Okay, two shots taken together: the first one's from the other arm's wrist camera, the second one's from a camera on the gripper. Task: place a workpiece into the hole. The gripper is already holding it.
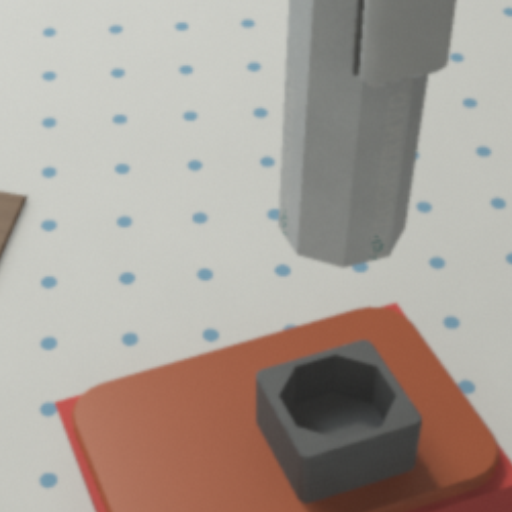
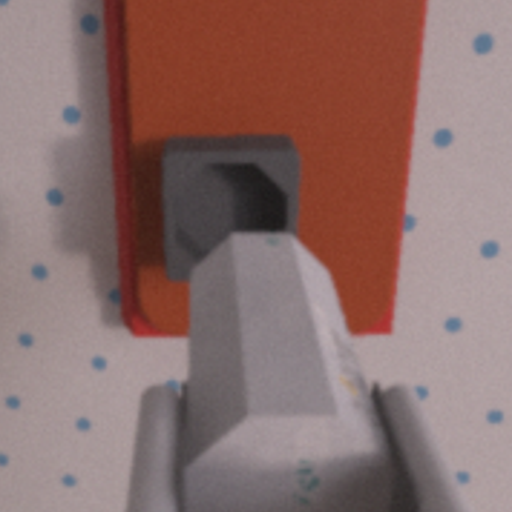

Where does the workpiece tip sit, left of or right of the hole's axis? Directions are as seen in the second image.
right
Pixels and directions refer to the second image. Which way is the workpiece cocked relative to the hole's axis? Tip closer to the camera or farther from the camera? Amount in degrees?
closer, 2°
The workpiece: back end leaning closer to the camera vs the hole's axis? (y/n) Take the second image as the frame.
no
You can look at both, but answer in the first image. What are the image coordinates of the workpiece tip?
(341, 227)
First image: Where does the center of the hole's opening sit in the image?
(337, 395)
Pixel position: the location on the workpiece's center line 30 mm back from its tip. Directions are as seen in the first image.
(354, 97)
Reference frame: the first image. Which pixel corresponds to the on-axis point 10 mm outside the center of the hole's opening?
(339, 365)
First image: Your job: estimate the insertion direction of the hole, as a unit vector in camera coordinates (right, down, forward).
[0.05, 0.63, 0.78]
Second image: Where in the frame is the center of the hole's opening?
(230, 219)
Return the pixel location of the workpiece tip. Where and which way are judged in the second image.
(258, 297)
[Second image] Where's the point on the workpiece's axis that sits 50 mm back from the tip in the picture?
(281, 457)
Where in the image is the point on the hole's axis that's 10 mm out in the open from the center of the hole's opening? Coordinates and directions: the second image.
(232, 232)
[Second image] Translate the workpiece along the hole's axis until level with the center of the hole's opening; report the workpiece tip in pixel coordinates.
(246, 218)
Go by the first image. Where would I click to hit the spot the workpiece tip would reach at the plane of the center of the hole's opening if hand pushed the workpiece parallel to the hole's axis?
(331, 385)
